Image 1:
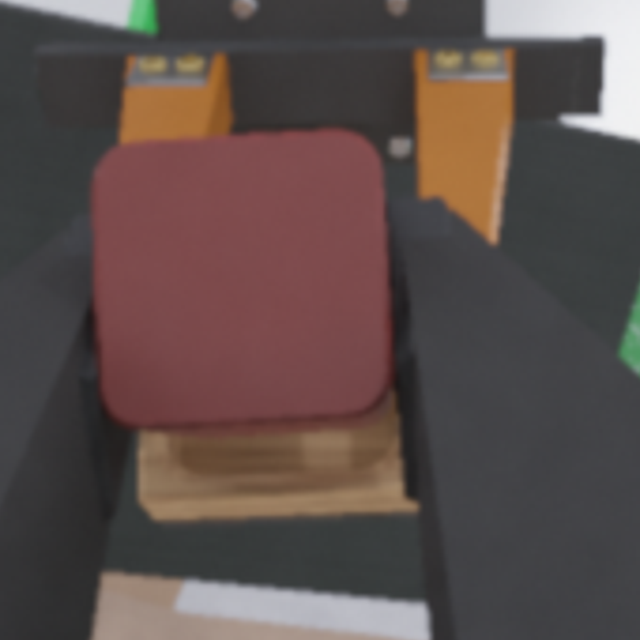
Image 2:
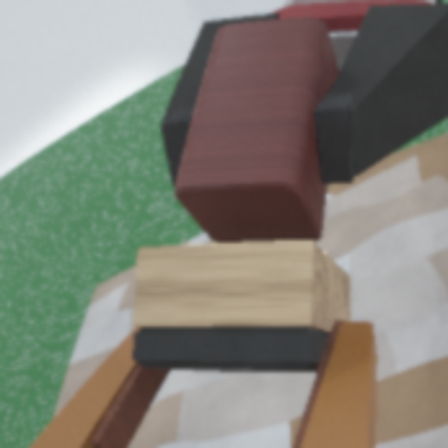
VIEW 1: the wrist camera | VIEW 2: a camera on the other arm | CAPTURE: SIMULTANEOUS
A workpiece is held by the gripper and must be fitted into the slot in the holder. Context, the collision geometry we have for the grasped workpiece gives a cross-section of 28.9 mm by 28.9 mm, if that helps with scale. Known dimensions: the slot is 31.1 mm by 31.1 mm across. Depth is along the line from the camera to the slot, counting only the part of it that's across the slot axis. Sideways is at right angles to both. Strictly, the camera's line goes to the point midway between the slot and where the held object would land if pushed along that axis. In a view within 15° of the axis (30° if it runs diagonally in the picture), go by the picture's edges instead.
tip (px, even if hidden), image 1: (278, 323)
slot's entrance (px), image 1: (280, 357)
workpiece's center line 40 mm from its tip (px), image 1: (248, 286)
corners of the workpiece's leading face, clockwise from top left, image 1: (169, 225), (378, 213), (389, 423), (176, 435)
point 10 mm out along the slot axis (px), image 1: (274, 337)
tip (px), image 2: (250, 218)
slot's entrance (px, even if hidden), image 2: (253, 262)
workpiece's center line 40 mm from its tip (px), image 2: (276, 78)
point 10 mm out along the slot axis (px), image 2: (255, 218)
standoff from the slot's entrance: 9.4 mm
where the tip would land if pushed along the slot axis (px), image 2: (247, 260)
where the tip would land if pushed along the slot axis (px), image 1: (283, 343)
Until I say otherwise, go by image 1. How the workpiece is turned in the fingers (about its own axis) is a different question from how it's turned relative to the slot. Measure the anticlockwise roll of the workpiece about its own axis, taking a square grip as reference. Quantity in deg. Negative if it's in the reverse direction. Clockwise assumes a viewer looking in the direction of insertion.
0
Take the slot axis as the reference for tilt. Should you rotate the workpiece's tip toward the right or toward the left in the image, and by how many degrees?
Toward the left, 3°
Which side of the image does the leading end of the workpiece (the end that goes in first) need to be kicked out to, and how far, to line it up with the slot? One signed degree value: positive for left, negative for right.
3°
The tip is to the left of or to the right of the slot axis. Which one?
right
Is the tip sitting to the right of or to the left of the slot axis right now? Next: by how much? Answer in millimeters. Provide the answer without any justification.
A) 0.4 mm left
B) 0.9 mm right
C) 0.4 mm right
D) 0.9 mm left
B
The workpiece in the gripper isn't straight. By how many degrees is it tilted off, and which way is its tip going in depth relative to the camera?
11°, tip away from the camera
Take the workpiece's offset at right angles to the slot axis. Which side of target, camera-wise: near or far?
Far.
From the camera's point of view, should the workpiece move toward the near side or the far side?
Toward the near side.
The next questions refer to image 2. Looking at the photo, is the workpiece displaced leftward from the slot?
Yes
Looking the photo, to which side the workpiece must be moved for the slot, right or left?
Right
